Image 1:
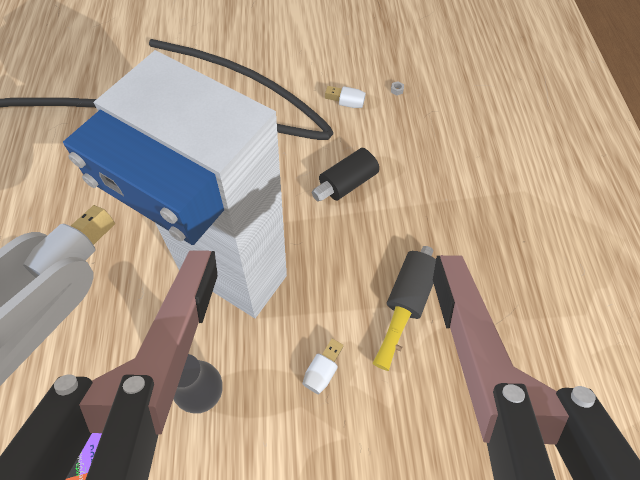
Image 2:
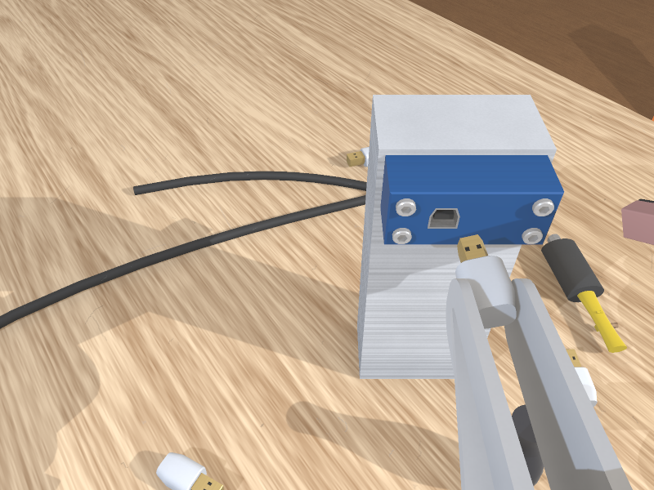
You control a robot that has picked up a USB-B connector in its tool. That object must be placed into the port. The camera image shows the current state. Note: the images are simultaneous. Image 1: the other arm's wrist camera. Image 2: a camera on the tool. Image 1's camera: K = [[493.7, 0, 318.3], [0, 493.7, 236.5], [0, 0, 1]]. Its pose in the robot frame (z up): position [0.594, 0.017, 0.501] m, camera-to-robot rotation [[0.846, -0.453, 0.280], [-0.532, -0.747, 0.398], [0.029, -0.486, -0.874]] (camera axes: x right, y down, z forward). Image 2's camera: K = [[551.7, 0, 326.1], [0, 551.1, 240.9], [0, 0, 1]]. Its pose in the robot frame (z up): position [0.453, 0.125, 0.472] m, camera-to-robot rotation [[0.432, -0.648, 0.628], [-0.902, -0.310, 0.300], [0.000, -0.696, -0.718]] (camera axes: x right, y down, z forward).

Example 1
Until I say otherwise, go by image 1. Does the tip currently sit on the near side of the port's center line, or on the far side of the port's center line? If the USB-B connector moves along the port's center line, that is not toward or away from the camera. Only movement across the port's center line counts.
near side
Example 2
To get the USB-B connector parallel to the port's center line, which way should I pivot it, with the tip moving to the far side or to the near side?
near side
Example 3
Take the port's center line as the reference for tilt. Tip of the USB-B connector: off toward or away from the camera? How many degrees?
Away, 5.6°
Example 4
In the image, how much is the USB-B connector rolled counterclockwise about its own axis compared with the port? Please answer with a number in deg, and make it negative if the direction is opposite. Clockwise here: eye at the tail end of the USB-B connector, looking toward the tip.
14.4
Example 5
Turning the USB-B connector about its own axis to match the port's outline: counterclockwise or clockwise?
clockwise
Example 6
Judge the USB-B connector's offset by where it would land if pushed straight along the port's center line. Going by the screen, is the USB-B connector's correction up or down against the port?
The correction is up on the screen.
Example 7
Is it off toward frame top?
No
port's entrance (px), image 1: [110, 183]
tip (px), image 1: [103, 213]
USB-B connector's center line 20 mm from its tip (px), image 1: [61, 252]
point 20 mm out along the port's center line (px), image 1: [70, 221]
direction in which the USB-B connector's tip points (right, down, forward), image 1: [0.50, -0.70, 0.51]
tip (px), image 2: [469, 244]
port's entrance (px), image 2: [444, 218]
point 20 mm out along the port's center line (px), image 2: [454, 263]
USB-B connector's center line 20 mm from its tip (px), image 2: [485, 289]
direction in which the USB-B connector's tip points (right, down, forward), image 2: [-0.04, -0.65, 0.76]
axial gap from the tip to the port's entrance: 10.8 mm
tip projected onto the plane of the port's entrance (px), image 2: [463, 220]
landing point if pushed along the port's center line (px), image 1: [124, 193]
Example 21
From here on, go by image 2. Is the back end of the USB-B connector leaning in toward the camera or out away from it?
toward
